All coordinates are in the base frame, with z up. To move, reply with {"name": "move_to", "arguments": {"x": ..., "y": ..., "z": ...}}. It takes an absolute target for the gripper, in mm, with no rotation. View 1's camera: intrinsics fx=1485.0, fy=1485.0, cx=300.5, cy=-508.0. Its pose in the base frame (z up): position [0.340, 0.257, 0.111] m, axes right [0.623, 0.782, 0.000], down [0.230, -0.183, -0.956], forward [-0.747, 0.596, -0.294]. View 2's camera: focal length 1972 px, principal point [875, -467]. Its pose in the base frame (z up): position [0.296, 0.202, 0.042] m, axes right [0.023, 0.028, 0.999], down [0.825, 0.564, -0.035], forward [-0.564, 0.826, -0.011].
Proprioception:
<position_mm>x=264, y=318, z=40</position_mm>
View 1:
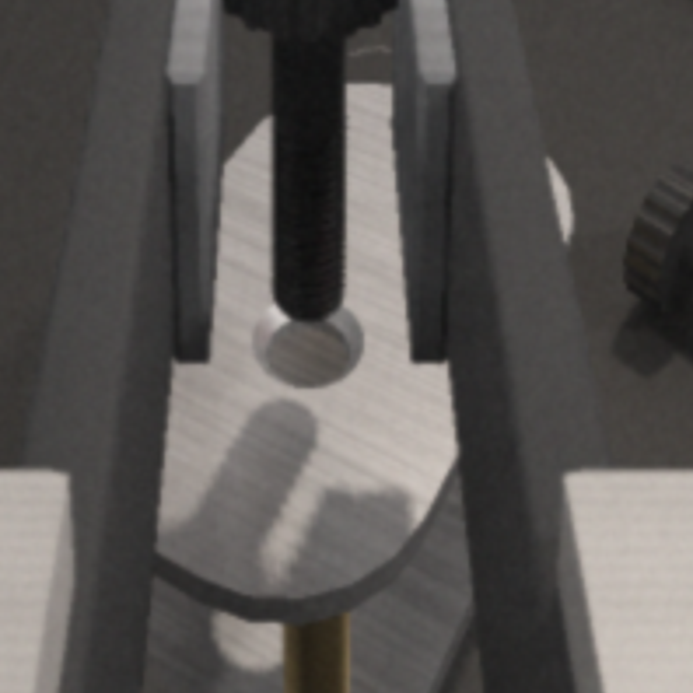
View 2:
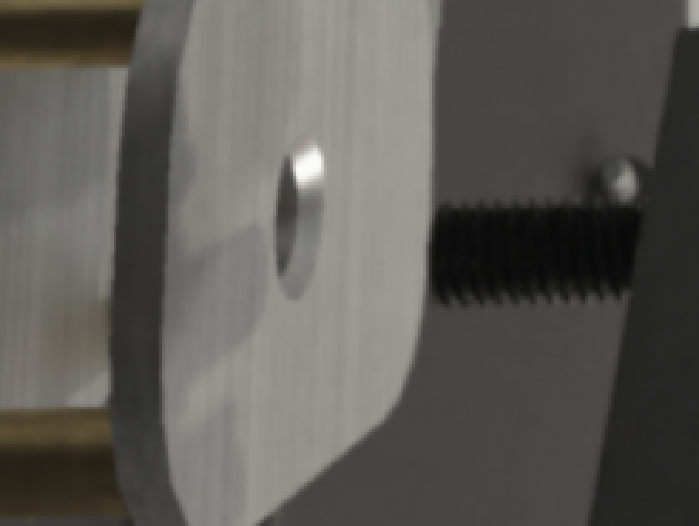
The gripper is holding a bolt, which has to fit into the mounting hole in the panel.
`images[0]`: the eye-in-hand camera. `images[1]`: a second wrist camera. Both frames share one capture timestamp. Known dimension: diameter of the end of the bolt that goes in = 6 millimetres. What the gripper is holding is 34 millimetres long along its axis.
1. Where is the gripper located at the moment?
x=264, y=318, z=40
